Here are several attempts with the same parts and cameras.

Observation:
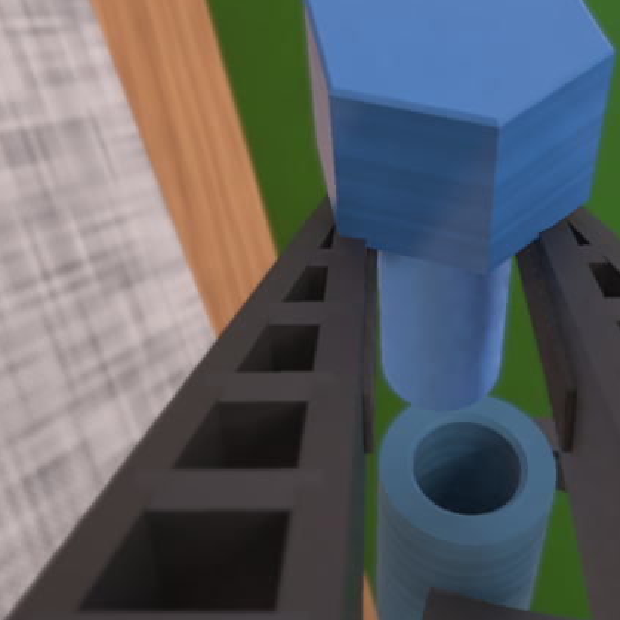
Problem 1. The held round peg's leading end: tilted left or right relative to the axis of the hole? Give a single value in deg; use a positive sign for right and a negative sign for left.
1.3

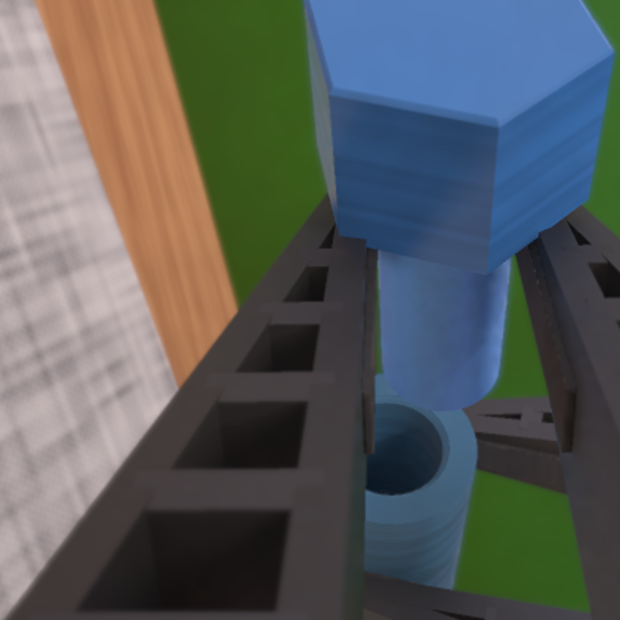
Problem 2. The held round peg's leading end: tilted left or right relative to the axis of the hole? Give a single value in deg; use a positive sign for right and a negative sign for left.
3.5

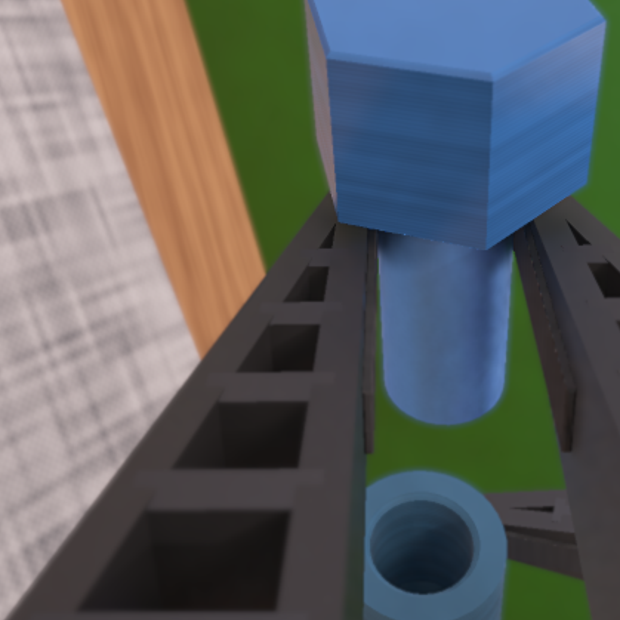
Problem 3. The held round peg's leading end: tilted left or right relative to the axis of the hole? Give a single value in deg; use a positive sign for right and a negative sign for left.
0.6

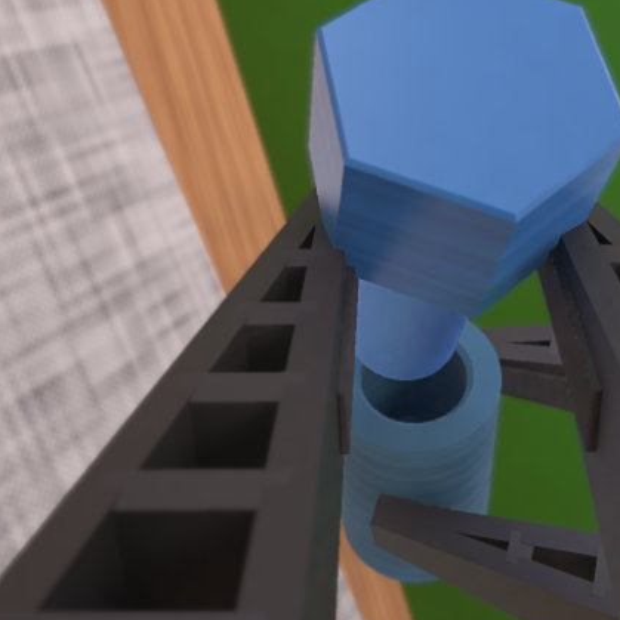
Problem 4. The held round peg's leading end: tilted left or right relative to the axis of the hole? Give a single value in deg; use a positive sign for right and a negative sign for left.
-7.1
